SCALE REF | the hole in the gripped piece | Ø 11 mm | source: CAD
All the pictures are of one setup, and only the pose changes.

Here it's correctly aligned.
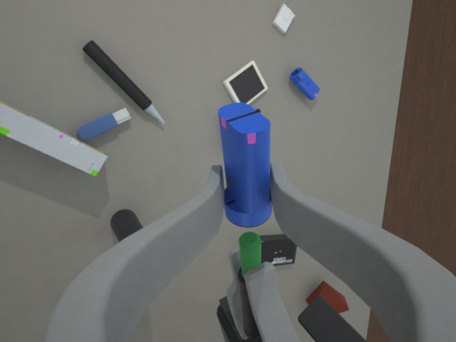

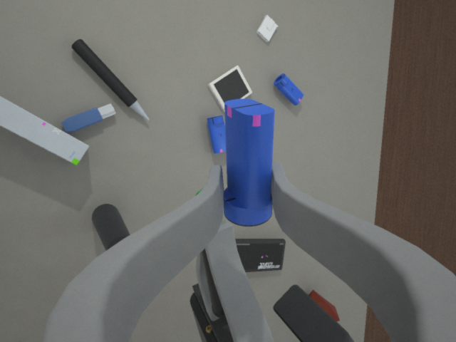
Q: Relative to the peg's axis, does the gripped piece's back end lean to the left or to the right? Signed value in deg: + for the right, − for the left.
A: 3
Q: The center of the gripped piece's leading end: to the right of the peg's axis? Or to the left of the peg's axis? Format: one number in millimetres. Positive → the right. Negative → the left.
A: 18.0
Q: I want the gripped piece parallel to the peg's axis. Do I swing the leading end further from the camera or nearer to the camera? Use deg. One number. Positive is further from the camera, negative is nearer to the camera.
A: 6
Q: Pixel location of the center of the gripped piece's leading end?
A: (247, 211)
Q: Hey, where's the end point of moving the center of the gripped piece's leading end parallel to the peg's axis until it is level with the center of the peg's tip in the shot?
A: (248, 217)

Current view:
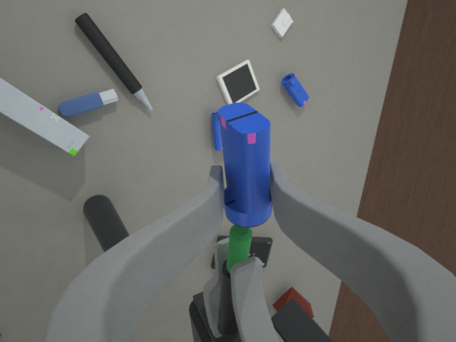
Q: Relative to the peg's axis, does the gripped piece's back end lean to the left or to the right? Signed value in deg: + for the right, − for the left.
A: -8
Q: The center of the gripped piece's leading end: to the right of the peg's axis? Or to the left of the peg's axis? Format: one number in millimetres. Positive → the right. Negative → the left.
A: 1.8
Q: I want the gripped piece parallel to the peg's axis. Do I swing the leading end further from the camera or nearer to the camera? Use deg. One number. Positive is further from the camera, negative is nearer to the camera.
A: -2
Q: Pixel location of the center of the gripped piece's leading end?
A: (248, 209)
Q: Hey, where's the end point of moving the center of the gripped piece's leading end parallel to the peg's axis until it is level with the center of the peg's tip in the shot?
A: (245, 228)

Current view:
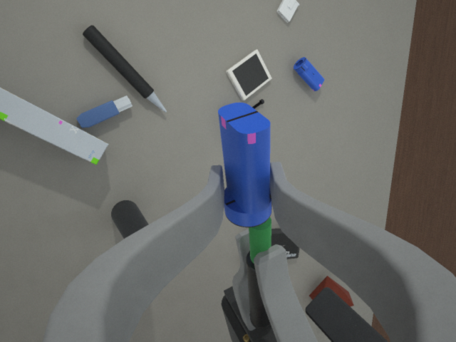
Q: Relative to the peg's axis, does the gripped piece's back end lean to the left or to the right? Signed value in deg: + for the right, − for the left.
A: 0
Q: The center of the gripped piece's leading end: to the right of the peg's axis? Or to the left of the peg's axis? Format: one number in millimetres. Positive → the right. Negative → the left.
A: -4.9
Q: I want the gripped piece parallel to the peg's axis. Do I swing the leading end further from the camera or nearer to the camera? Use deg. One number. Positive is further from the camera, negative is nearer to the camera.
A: 0
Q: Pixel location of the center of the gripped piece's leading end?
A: (248, 209)
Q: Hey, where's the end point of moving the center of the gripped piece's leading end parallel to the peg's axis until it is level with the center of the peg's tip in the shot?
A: (248, 220)

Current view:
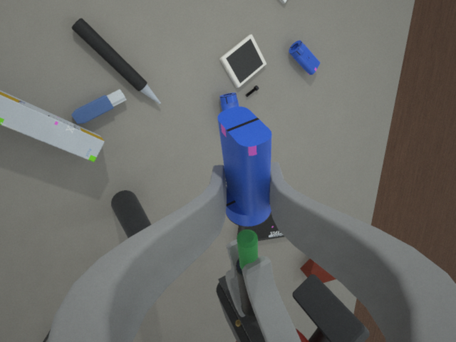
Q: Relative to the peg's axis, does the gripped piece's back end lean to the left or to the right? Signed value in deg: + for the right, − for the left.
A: 0
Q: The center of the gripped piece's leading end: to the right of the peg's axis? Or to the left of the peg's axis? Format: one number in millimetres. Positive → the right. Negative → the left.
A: 1.3
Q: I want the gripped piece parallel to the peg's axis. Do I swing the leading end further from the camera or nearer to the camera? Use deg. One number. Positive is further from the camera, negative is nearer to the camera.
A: 0
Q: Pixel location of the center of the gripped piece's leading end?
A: (248, 207)
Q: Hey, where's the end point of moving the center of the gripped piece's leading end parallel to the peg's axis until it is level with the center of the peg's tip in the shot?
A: (249, 235)

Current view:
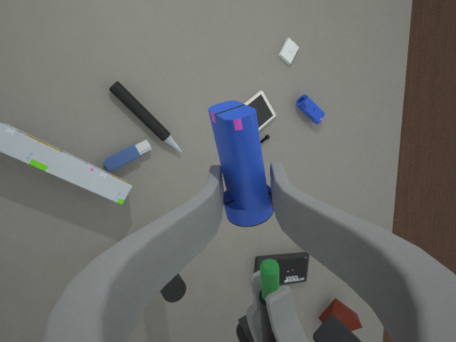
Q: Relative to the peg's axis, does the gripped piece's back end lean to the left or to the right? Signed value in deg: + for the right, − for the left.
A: -4
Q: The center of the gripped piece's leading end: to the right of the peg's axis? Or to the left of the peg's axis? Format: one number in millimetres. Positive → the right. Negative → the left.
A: -7.4
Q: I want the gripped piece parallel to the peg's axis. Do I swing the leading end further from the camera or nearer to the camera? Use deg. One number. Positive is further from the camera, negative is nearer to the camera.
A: 6
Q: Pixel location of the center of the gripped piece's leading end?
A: (249, 211)
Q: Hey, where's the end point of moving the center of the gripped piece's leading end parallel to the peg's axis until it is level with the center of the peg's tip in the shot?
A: (256, 279)

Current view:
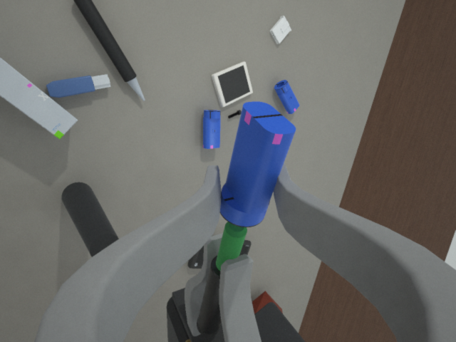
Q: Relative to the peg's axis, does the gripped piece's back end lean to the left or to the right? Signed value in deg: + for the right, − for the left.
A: 0
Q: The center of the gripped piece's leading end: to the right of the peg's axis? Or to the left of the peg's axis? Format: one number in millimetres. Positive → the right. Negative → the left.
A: 0.0
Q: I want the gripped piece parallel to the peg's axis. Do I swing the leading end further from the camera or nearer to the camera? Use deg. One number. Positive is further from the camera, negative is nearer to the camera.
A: 0
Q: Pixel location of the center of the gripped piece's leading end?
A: (241, 209)
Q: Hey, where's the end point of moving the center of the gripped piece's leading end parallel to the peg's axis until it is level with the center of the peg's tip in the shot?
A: (236, 225)

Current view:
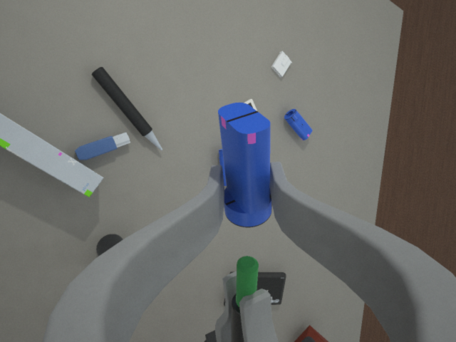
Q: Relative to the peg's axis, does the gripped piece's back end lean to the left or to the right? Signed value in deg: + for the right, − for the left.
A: -4
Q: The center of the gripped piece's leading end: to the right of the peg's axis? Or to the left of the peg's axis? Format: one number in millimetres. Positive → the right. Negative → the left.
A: -1.0
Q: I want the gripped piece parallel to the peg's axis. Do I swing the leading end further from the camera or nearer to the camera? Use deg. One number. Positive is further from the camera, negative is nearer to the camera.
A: -8
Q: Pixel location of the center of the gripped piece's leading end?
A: (248, 209)
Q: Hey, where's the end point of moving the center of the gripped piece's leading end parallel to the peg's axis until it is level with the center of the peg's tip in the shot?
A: (245, 256)
